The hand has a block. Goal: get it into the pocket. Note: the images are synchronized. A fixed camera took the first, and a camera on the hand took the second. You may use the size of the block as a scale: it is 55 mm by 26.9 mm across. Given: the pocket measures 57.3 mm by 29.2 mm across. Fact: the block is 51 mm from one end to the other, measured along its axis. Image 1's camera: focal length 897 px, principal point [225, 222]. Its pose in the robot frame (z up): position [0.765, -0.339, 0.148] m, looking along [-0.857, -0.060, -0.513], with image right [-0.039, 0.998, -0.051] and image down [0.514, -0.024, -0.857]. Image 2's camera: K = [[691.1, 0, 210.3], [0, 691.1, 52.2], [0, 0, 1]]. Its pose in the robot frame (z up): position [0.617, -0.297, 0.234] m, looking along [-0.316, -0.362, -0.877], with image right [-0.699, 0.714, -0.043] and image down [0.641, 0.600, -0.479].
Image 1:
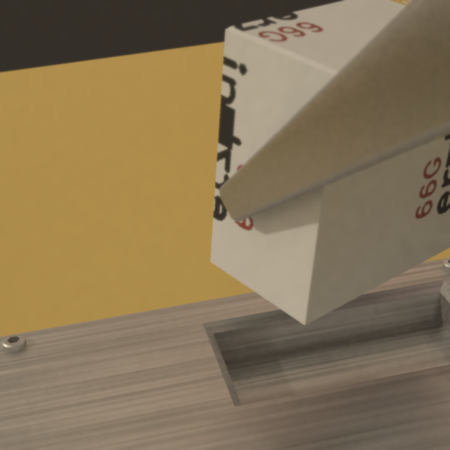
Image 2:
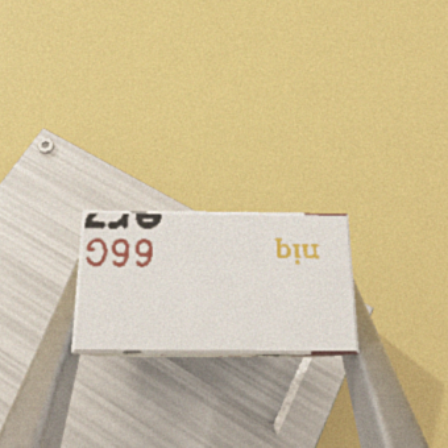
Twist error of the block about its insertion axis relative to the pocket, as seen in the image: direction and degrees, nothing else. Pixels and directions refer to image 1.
counterclockwise 29°
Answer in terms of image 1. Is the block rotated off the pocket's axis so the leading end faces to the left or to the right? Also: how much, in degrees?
Left, 8°
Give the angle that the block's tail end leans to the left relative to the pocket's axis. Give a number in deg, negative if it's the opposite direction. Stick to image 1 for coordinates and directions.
-8
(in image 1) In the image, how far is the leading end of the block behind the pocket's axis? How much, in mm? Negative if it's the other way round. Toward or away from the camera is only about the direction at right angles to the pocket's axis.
-0.3
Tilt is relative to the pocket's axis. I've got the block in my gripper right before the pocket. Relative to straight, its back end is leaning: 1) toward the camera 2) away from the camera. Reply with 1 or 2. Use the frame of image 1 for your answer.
1
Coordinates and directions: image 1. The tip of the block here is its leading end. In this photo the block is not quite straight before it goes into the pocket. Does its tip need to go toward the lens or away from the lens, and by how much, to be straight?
Toward the lens, 4°
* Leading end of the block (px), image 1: [347, 250]
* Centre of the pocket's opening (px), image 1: [349, 337]
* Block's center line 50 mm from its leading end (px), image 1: [382, 24]
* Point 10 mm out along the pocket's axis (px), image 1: [349, 299]
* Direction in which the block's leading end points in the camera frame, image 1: [-0.06, 0.86, 0.51]
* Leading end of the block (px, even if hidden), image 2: [206, 301]
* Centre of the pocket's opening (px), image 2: [208, 320]
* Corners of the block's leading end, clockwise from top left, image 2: [107, 250], [304, 252], [309, 354], [101, 353]
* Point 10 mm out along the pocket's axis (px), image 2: [208, 312]
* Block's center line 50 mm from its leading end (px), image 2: [216, 279]
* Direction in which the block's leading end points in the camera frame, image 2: [-0.05, 0.41, 0.91]
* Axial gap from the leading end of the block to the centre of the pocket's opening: 22.4 mm
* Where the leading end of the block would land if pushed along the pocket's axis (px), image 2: [206, 320]
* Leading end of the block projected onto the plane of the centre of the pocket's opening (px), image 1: [348, 337]
